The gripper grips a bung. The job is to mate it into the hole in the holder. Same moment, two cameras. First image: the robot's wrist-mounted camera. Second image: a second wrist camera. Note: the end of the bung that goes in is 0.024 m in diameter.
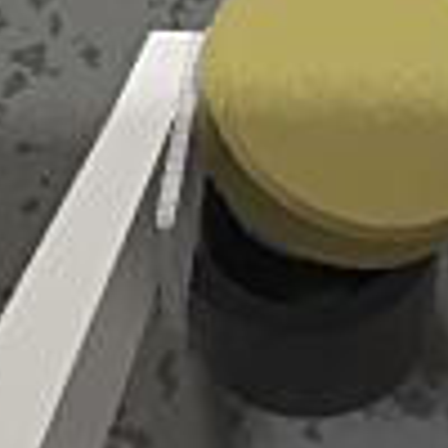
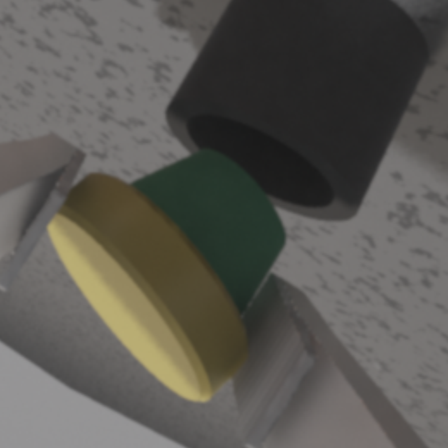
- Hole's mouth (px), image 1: [304, 209]
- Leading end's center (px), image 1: [300, 182]
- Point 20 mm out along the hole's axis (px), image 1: [297, 120]
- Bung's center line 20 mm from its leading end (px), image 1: [359, 99]
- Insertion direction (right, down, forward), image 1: [0.00, 0.65, 0.76]
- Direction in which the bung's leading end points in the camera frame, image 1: [-0.33, 0.59, 0.74]
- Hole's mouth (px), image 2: [258, 162]
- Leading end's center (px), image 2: [239, 199]
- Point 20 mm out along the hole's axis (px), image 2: [195, 280]
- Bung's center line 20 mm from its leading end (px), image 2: [138, 289]
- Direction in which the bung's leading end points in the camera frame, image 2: [0.74, -0.55, 0.38]
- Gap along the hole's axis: 6.5 mm
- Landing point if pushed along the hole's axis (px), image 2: [259, 163]
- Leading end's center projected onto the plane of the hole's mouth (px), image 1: [302, 209]
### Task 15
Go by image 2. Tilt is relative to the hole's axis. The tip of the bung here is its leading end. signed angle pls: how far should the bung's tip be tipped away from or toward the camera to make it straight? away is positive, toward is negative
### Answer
-5°
